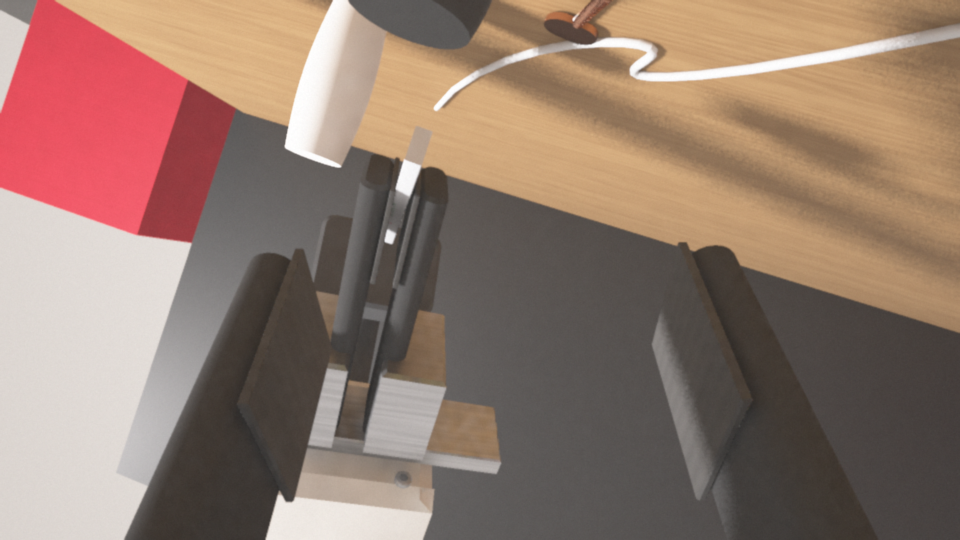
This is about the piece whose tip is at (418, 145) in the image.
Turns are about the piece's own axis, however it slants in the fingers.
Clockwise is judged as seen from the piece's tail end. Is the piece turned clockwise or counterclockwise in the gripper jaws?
counterclockwise
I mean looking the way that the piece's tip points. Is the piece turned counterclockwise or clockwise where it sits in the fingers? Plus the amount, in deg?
7 degrees counterclockwise
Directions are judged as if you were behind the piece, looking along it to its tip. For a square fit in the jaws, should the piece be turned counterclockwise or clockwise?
clockwise
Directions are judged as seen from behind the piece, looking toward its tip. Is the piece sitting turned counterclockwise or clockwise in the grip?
counterclockwise
